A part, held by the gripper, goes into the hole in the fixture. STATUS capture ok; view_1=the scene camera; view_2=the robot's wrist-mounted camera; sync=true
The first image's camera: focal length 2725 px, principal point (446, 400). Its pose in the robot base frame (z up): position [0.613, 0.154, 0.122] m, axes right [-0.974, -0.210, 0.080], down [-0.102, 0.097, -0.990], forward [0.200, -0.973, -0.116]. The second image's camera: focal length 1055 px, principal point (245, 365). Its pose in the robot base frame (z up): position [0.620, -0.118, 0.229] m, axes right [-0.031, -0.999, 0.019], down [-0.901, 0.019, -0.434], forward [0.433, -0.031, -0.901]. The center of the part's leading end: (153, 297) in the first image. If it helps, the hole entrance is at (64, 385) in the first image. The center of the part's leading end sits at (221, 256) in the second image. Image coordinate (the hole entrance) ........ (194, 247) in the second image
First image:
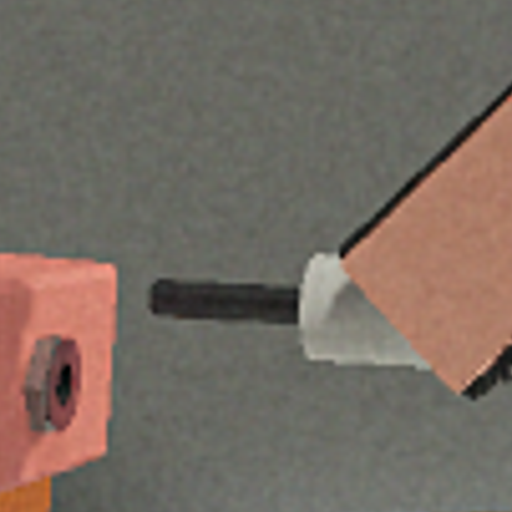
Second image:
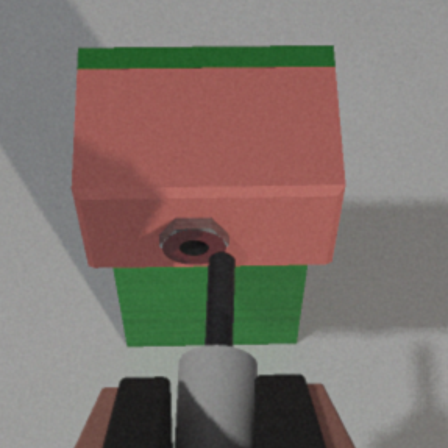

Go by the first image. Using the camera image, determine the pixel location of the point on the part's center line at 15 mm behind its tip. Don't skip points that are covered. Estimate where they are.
(288, 305)
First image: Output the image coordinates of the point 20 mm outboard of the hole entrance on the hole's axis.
(247, 404)
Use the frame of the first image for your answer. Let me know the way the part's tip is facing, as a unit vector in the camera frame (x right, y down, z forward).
[-0.97, -0.06, 0.25]
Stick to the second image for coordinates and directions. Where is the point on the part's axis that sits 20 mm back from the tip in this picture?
(217, 377)
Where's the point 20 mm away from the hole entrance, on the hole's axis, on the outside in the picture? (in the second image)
(195, 361)
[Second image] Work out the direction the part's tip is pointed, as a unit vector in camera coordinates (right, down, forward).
[0.02, -0.88, 0.47]
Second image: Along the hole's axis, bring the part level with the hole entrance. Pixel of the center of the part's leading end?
(220, 213)
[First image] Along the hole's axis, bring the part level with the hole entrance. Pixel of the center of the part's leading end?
(84, 291)
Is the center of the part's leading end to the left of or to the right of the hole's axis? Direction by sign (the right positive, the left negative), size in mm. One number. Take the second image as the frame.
4.2
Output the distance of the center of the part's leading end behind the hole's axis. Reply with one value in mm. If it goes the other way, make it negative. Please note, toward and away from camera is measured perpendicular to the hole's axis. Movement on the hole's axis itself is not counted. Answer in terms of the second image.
-9.7
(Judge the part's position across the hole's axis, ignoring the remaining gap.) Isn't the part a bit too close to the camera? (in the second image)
Yes
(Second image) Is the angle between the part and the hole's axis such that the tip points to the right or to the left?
Right
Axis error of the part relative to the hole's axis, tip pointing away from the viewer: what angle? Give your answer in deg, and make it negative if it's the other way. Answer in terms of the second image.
2.5
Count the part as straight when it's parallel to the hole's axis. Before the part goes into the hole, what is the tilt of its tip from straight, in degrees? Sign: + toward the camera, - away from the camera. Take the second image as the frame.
-2.5°
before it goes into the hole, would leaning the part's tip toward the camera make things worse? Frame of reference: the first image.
no
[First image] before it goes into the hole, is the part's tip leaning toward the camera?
no
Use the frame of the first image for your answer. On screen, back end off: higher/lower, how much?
Higher, 2.2°
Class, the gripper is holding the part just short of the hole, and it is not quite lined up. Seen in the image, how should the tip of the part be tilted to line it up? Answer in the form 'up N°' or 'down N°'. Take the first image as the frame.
up 2.2°
